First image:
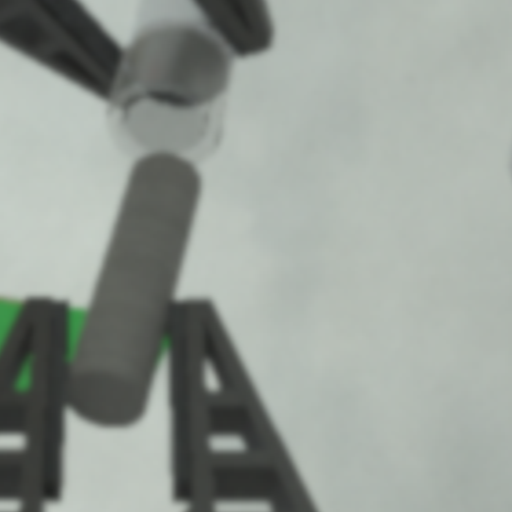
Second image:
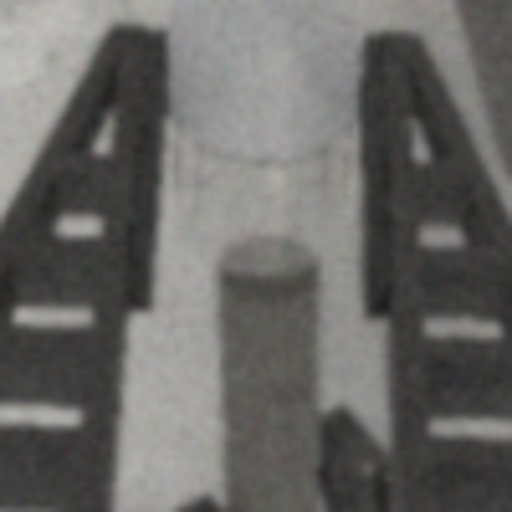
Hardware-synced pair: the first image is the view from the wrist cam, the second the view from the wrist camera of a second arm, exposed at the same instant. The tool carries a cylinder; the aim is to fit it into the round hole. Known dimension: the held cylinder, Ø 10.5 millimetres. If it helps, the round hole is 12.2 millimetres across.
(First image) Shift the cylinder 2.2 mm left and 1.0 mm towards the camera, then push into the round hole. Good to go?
Not yet. Tilt the cylinder's tail end 4 degrees away from the camera, pivoting on its tip. Then make that move, and push it straight in.
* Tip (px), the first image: (165, 181)
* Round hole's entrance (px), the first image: (163, 127)
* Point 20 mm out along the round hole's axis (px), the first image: (138, 225)
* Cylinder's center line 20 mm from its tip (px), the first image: (138, 277)
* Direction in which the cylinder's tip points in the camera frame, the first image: [0.21, -0.73, 0.65]
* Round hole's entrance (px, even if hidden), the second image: (260, 212)
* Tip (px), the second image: (268, 268)
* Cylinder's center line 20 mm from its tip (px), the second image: (270, 411)
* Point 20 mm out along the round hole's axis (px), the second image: (256, 354)
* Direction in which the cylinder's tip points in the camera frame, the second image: [-0.01, -0.82, -0.58]
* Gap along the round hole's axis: 9.7 mm
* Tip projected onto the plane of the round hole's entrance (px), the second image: (271, 196)
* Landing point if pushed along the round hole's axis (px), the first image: (176, 135)
